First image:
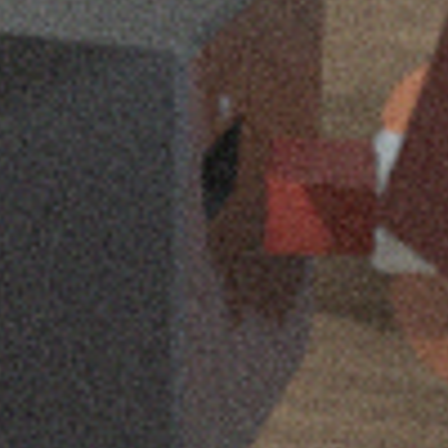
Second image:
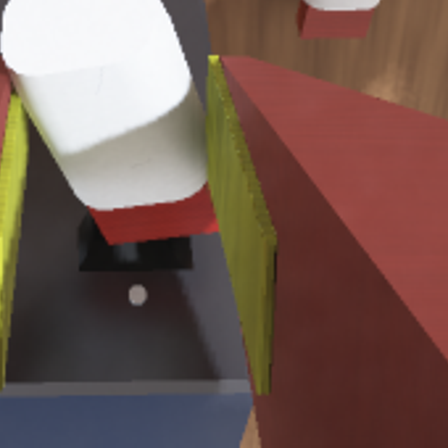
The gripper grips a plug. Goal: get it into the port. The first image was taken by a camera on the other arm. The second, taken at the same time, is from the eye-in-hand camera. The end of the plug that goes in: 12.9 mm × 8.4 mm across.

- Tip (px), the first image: (266, 197)
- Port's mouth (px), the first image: (221, 171)
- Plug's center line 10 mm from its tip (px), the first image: (365, 200)
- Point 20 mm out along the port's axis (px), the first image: (410, 198)
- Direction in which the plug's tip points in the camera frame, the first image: [-0.99, -0.03, 0.11]
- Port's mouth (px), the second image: (134, 233)
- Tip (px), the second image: (163, 203)
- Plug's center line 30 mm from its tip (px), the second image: (95, 58)
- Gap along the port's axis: 5.9 mm
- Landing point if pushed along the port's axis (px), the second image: (160, 227)
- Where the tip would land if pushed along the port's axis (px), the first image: (211, 189)
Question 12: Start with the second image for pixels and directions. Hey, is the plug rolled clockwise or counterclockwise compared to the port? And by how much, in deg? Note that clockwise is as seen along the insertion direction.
Clockwise, 1°
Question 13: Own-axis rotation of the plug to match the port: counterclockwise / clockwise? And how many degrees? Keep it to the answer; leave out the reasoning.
Counterclockwise, 1°
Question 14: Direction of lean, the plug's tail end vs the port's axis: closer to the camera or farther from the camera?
Closer
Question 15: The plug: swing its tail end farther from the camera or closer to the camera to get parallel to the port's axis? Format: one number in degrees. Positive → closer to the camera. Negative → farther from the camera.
-3
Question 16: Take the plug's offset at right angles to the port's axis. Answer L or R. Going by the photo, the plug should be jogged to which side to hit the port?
L
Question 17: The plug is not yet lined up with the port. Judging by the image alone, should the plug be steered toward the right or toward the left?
Toward the left
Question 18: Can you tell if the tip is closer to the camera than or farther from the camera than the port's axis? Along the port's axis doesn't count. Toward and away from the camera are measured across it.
Farther
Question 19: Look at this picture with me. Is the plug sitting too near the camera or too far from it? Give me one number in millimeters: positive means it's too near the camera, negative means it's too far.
-1.2 mm
